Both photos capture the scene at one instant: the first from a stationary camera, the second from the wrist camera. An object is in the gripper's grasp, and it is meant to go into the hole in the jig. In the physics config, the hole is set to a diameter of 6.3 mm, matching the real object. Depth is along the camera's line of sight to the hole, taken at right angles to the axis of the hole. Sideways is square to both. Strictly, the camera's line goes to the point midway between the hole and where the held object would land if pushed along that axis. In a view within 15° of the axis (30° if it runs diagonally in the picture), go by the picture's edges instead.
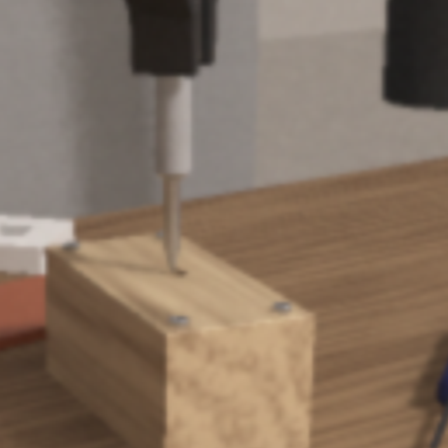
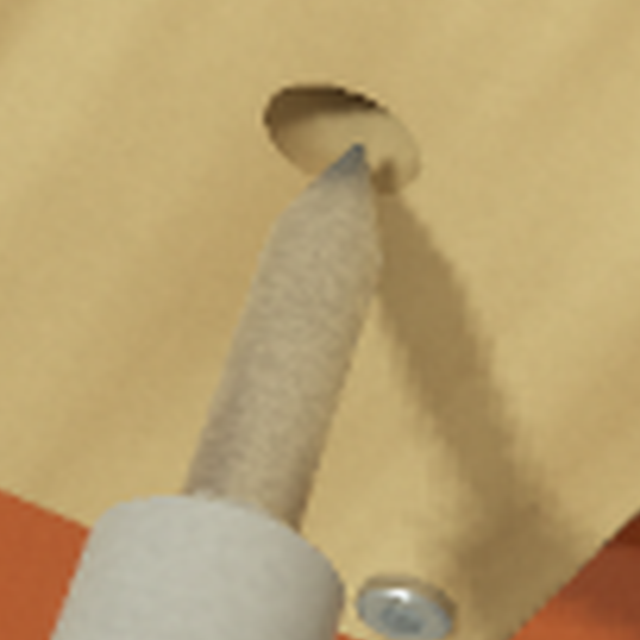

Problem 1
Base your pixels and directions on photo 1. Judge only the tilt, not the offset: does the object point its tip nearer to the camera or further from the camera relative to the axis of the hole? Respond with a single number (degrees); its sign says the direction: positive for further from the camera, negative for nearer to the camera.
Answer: 0
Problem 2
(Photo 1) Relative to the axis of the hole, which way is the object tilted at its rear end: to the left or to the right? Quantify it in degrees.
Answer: 0°
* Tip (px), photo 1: (172, 272)
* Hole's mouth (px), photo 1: (174, 272)
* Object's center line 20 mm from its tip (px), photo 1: (172, 192)
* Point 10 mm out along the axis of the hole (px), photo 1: (174, 233)
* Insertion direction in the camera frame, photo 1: [-0.02, 0.92, 0.40]
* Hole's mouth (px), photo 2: (343, 140)
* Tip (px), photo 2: (358, 149)
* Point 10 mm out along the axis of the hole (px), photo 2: (292, 294)
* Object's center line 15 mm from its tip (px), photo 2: (281, 385)
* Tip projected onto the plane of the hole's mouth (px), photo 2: (359, 146)
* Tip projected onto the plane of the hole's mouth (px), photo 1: (172, 273)
